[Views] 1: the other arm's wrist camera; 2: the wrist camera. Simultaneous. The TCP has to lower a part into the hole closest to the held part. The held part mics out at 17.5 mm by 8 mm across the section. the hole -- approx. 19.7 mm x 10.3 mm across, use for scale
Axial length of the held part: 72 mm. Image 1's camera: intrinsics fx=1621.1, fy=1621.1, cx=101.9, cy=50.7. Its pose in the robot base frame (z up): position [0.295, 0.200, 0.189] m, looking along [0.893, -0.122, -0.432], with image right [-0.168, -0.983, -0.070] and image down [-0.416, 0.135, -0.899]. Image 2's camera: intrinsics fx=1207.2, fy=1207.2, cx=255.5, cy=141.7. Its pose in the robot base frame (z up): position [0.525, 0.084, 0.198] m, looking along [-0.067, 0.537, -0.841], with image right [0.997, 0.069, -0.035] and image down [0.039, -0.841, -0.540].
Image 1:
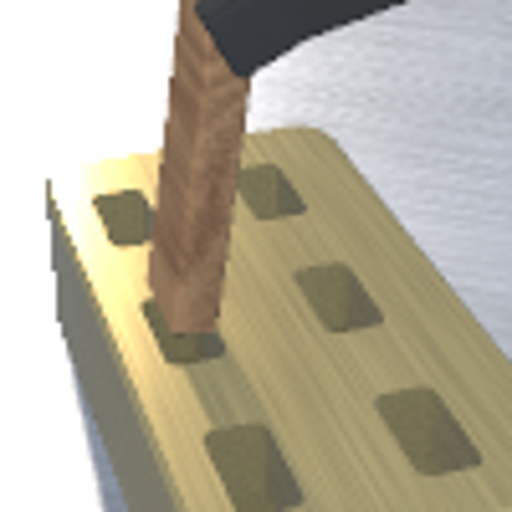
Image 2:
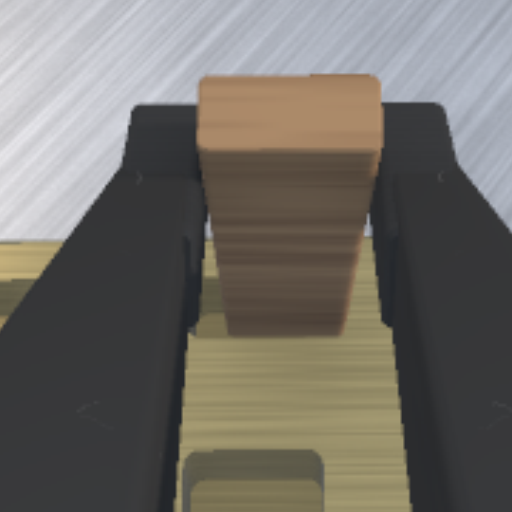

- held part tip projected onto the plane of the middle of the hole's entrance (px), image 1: (181, 310)
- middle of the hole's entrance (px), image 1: (182, 327)
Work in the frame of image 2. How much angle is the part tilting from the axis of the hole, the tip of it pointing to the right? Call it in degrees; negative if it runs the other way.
-1
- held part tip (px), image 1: (180, 305)
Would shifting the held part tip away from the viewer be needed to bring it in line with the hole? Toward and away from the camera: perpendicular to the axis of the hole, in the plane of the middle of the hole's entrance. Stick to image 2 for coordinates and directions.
yes
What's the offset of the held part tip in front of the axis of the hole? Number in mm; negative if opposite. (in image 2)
1.4
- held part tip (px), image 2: (285, 310)
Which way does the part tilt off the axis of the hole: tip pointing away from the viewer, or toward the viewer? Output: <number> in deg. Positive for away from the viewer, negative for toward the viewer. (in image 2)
10
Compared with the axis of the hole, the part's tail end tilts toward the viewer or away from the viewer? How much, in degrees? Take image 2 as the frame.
10 degrees toward
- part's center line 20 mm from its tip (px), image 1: (194, 200)
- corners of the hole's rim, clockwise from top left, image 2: (189, 277), (318, 275), (320, 337), (187, 339)
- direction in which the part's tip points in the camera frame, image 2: [0.02, 0.39, 0.92]
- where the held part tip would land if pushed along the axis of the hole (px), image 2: (285, 313)
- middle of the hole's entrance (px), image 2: (253, 306)
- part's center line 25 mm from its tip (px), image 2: (286, 261)
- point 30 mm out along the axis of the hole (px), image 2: (245, 208)
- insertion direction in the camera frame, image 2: [0.04, 0.54, 0.84]
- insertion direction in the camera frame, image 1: [0.07, 0.90, 0.43]
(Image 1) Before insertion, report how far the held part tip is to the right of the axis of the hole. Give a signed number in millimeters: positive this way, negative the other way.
-0.1
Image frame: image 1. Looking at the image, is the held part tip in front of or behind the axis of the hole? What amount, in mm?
5.0 mm behind
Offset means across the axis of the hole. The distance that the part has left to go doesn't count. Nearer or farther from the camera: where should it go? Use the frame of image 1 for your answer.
nearer
